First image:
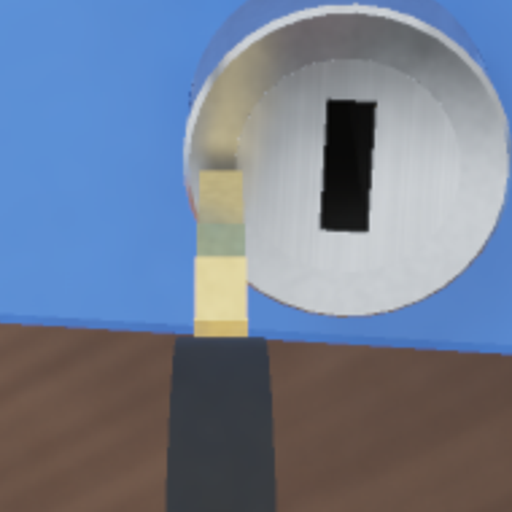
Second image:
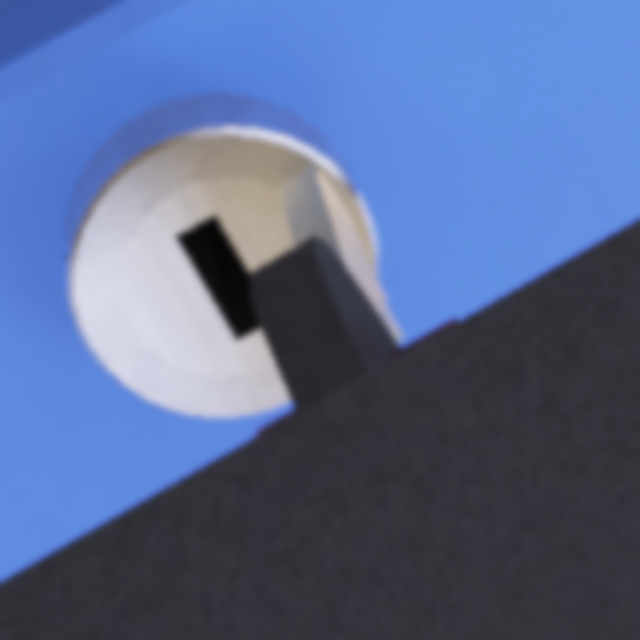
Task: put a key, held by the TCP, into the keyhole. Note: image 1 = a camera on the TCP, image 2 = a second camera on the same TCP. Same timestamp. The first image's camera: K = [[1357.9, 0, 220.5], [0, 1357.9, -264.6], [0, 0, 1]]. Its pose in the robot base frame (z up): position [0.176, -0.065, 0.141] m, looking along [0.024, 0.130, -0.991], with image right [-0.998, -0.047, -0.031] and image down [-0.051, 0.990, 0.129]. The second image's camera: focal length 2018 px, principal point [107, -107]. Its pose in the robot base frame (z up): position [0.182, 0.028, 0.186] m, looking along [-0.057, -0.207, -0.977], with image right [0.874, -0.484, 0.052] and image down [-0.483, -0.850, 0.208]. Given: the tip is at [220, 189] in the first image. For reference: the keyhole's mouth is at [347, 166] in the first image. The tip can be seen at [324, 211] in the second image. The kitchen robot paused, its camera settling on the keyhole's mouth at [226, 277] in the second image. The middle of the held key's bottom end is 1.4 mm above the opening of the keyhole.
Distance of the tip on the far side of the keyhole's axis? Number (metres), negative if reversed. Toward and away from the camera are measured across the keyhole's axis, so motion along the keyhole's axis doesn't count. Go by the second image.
-0.0028

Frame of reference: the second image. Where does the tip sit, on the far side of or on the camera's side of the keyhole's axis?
camera's side

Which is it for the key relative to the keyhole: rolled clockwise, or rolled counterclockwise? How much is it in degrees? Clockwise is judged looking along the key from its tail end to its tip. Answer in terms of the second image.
3° counterclockwise

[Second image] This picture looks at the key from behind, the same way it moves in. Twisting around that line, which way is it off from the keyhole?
Counterclockwise.

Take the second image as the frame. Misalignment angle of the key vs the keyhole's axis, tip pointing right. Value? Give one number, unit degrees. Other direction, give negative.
2

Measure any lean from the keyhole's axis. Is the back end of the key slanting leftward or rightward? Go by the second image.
It slants leftward.

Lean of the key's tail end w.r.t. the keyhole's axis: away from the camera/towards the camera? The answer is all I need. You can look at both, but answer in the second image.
towards

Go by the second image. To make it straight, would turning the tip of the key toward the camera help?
Yes

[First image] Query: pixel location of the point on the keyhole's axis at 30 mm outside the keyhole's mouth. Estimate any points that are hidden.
[391, 478]

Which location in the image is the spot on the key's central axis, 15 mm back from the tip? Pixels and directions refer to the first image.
[220, 333]

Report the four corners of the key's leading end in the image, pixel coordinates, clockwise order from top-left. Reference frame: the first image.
[199, 171], [242, 171], [242, 207], [199, 207]

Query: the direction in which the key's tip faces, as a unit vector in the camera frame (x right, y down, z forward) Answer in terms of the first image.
[0.00, -0.18, 0.98]

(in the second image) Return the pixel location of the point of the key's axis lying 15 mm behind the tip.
[351, 297]

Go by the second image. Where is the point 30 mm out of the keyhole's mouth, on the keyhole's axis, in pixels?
[287, 499]

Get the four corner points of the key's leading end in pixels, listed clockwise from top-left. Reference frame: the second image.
[297, 206], [332, 186], [351, 217], [316, 237]

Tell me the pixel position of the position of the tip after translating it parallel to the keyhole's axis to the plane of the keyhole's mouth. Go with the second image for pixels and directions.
[321, 204]

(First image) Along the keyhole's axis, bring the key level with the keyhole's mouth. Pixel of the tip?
[221, 179]

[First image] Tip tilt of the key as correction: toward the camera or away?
As correction, the tip should be tilted 3° away from the camera.

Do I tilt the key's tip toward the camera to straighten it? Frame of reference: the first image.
No.
